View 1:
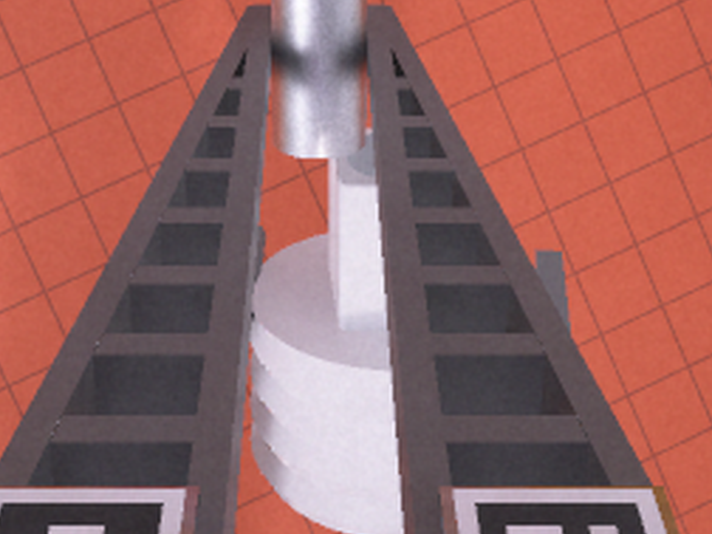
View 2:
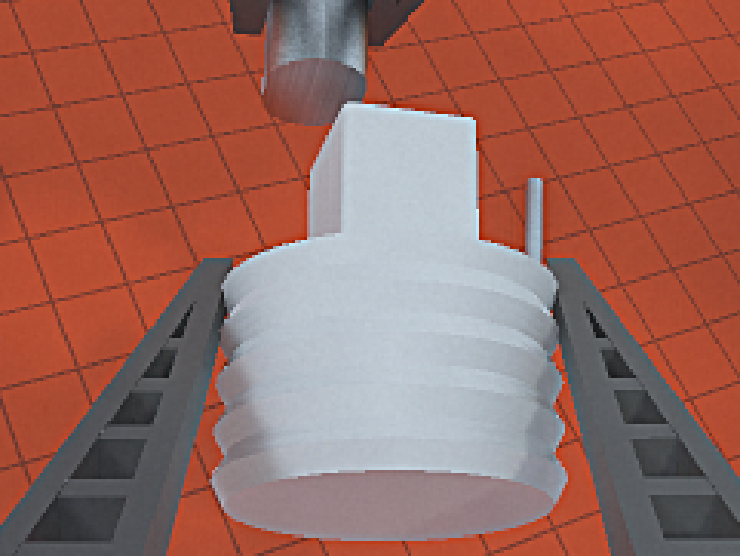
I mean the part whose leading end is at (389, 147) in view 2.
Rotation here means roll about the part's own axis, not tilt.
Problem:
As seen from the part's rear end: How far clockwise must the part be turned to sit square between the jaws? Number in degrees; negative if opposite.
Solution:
-15
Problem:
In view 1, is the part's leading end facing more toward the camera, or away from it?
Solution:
toward
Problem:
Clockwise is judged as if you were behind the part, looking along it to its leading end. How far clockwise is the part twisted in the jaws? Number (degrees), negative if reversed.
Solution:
15
